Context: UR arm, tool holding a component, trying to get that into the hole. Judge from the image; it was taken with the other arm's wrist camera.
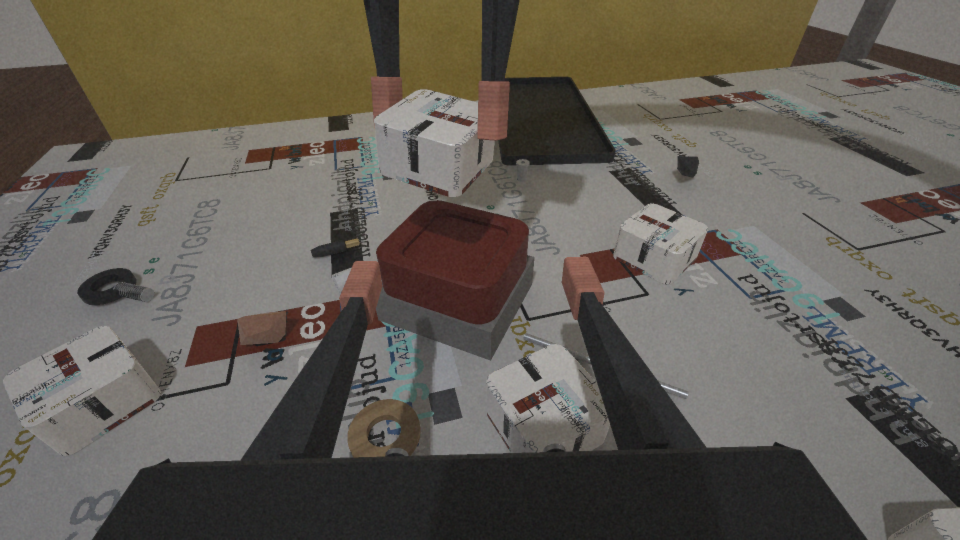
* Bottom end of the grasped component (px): (437, 165)
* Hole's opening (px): (456, 239)
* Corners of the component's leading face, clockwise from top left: (374, 173), (421, 135), (496, 157), (457, 200)
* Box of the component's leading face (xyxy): [374, 135, 496, 200]
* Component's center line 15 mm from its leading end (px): (438, 138)
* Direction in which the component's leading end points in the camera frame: [-0.07, 0.72, 0.69]
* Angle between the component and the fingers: 20°
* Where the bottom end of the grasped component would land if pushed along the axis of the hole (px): (443, 235)
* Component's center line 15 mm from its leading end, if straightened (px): (435, 138)
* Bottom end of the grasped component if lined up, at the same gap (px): (452, 167)

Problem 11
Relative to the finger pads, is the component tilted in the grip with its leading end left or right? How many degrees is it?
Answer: 10° left

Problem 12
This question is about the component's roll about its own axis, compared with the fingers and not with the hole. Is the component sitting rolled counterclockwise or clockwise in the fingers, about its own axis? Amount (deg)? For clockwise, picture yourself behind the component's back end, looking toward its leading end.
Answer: 0°

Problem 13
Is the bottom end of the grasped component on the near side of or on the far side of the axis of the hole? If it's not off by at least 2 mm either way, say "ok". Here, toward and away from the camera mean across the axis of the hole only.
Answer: Far side

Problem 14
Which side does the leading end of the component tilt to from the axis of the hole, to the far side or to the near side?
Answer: Far side

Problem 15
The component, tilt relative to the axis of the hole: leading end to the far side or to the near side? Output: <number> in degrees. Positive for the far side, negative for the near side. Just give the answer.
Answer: 4

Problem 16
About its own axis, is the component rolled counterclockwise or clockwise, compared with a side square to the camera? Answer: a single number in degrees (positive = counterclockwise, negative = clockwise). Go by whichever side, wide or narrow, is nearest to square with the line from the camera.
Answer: -29

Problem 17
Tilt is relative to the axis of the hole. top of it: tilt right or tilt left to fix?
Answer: left

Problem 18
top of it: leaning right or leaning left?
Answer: right

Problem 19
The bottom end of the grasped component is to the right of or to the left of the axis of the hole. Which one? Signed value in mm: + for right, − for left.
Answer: -7.5

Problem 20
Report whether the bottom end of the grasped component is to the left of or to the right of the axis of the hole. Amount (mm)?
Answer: 7.5 mm left
